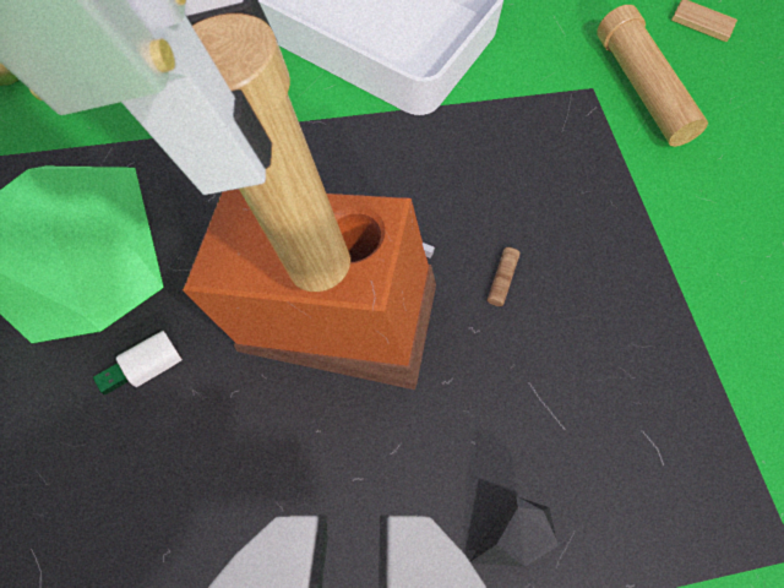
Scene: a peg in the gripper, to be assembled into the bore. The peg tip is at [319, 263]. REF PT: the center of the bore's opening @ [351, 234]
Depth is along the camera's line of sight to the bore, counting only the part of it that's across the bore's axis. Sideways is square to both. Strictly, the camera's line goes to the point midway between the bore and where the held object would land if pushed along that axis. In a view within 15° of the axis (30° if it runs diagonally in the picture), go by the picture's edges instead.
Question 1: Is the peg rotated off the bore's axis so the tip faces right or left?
Left
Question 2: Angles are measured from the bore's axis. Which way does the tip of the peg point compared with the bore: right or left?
Left
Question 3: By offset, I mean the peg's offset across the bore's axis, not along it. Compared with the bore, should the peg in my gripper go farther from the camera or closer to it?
It should go farther from the camera.
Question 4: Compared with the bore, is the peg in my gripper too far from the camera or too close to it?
It's too close to the camera.
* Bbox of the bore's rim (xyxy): [323, 210, 379, 259]
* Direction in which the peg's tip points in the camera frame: [0.15, 0.48, 0.87]
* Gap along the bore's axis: 14.0 mm
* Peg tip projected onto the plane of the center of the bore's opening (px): [330, 284]
